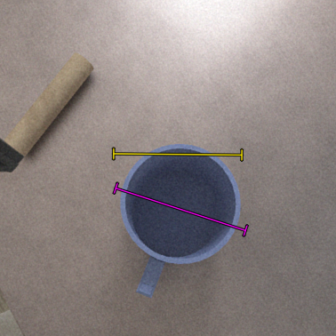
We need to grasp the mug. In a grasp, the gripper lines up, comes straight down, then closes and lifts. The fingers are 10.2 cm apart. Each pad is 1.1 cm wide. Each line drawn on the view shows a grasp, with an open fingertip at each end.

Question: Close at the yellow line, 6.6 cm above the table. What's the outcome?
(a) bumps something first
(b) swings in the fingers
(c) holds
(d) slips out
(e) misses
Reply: d
